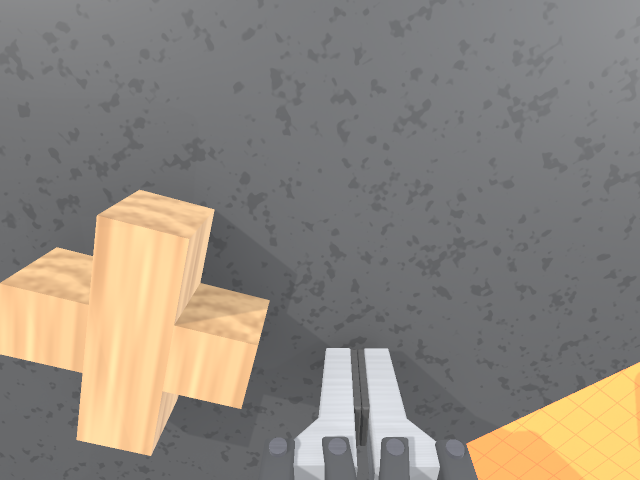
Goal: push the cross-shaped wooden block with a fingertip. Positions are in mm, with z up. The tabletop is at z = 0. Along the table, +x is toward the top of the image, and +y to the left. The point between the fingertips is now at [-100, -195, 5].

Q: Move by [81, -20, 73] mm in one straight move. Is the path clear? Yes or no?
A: Yes

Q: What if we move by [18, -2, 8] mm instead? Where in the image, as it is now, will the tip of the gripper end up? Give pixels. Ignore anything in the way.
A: [366, 337]

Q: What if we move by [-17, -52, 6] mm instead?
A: [509, 421]
